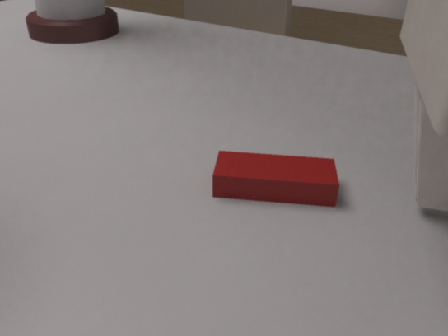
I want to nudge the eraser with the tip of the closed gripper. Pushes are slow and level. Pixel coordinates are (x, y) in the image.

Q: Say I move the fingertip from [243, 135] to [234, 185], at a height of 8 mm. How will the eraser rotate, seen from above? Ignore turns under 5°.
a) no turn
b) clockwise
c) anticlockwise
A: c
